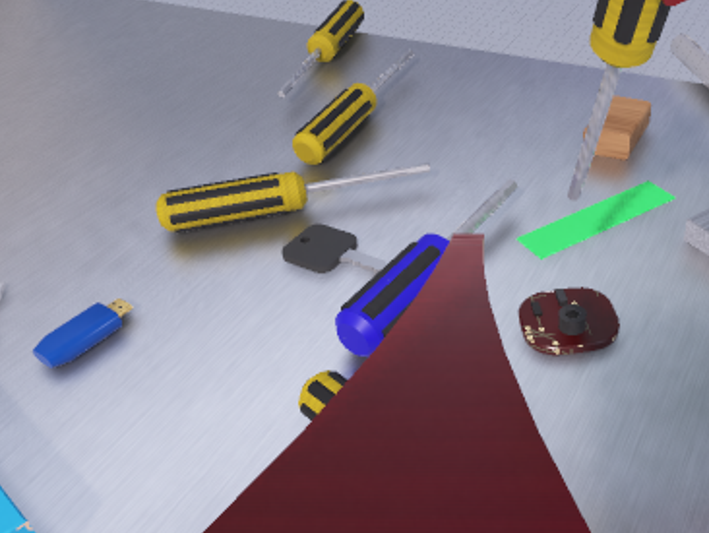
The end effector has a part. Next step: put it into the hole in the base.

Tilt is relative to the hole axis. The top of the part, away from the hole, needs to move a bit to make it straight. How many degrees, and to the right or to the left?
10° to the left

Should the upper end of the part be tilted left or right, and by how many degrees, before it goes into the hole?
Left, 10 degrees

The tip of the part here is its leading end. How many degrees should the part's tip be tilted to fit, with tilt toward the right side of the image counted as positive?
10°

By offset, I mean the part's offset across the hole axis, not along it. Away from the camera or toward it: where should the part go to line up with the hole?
Toward it

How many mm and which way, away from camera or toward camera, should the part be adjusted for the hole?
2.7 mm toward the camera.

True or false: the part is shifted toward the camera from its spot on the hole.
False

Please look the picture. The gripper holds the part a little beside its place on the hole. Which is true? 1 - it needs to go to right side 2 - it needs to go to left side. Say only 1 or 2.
1

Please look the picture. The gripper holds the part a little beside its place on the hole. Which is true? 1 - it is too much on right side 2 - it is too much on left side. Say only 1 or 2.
2

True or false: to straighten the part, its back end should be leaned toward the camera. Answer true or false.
false

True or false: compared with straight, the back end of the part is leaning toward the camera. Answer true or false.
true

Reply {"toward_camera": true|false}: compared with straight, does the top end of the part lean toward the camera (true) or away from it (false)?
{"toward_camera": true}
